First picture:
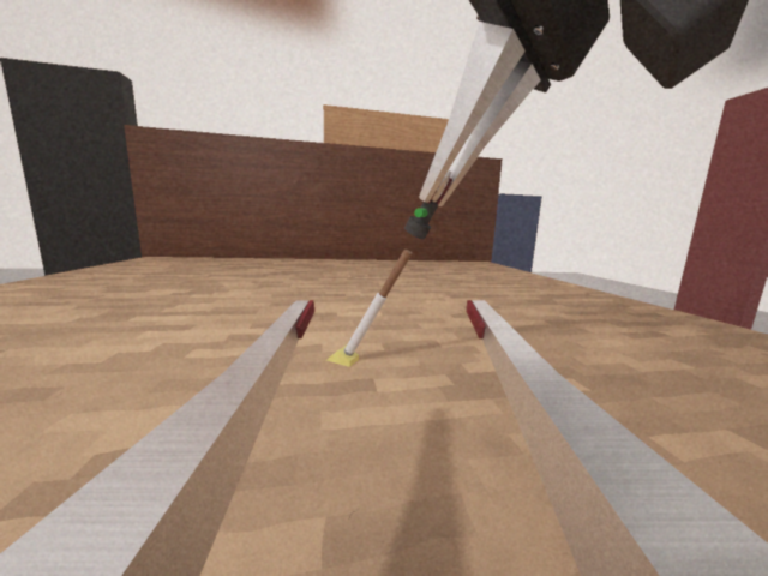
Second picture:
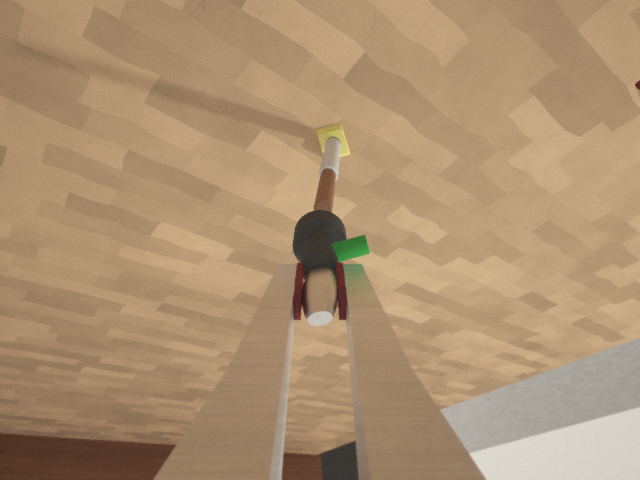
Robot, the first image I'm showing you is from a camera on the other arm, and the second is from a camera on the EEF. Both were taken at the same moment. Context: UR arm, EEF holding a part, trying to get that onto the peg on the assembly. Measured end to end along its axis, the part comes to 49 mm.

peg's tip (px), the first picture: [408, 251]
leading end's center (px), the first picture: [414, 233]
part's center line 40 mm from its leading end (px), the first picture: [442, 182]
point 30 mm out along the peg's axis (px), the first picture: [429, 216]
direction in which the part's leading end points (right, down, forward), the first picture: [-0.44, 0.79, 0.43]
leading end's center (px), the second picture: [319, 233]
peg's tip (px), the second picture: [322, 209]
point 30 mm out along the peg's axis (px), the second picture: [317, 244]
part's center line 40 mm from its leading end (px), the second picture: [319, 297]
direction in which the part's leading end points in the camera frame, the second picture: [0.00, -0.41, 0.91]
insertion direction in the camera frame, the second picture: [0.06, -0.42, 0.91]
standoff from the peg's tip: 13.5 mm
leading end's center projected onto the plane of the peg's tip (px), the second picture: [322, 218]
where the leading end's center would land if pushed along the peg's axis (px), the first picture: [405, 248]
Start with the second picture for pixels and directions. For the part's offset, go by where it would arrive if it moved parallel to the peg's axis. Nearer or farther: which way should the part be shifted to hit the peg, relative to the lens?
Nearer
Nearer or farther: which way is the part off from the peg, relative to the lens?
Farther
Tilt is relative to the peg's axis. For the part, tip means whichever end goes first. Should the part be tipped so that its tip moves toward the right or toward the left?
Its tip should move toward the right.
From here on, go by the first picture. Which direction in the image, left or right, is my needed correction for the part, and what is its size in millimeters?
Right, 3.0 mm
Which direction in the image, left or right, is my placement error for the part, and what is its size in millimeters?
Left, 3.0 mm
